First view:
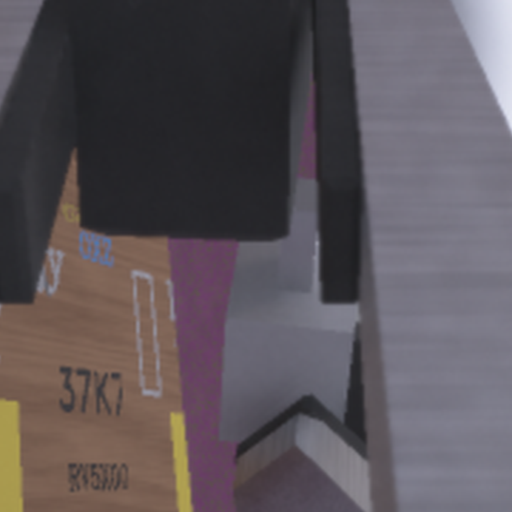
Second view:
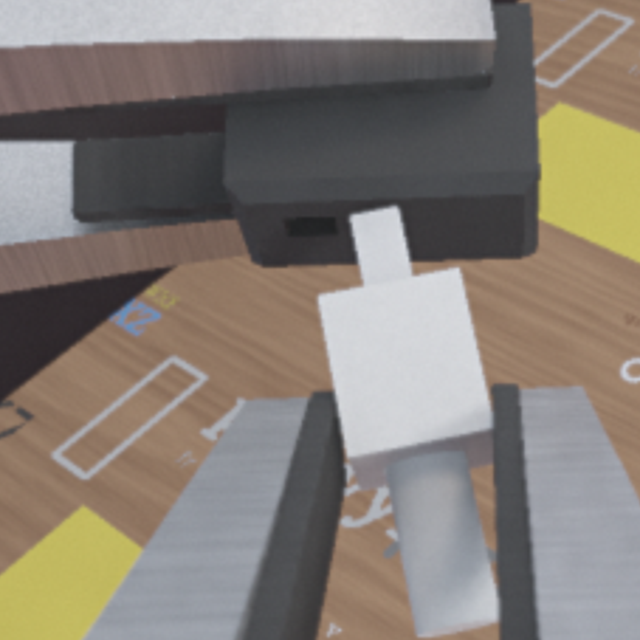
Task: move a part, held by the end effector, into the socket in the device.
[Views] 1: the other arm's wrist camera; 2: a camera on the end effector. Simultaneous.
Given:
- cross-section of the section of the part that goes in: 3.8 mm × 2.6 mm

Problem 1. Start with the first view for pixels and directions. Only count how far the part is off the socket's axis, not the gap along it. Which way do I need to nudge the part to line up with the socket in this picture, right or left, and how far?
Left, 6 mm
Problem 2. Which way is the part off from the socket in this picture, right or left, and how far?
Right, 6 mm
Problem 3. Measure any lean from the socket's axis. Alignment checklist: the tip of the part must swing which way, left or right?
left
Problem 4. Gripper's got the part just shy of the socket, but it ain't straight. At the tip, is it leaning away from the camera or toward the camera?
Toward
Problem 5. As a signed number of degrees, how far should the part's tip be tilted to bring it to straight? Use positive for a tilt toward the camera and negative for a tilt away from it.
-10°
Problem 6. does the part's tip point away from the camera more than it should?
no
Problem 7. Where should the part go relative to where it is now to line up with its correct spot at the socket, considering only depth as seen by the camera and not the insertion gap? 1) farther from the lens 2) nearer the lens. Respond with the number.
2
